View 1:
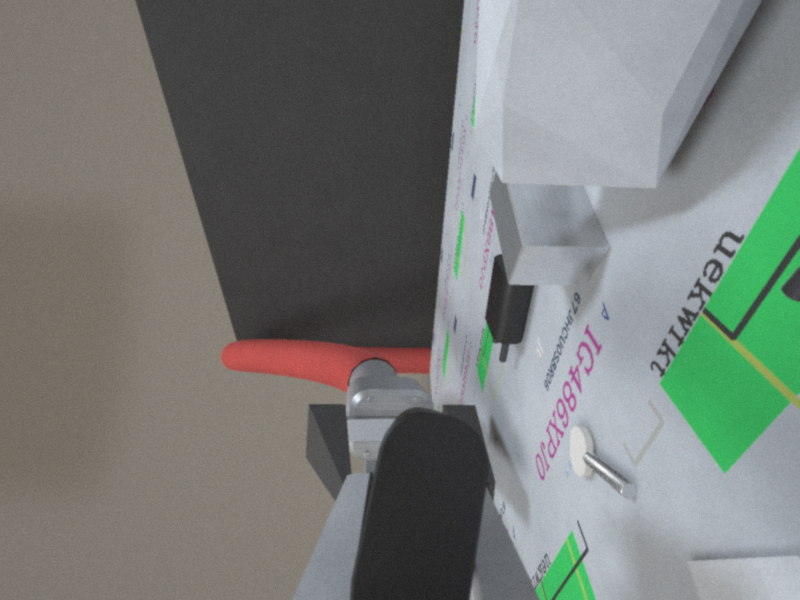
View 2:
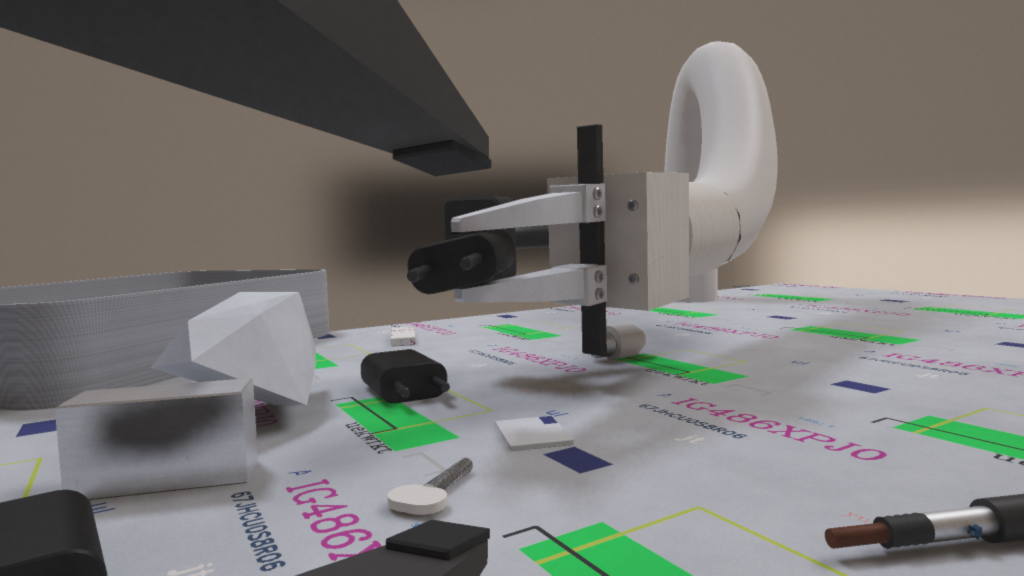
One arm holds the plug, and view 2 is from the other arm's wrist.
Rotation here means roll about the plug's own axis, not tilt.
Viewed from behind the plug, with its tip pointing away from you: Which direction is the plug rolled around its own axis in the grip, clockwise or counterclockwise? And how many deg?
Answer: clockwise, 12 deg
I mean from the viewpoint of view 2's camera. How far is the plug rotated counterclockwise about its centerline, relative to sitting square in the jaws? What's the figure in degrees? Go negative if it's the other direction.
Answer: 12
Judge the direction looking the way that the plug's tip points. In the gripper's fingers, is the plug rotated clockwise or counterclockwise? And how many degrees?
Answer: clockwise, 12 deg
